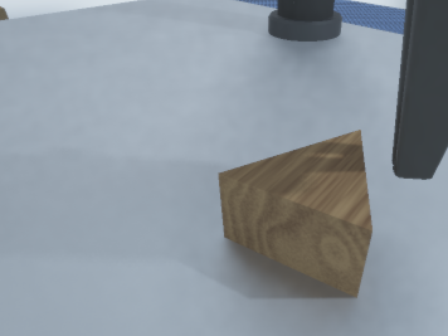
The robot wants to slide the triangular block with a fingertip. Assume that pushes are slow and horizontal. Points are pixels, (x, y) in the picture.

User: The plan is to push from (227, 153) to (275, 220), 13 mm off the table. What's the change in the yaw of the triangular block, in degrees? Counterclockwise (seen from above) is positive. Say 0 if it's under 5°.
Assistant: 38
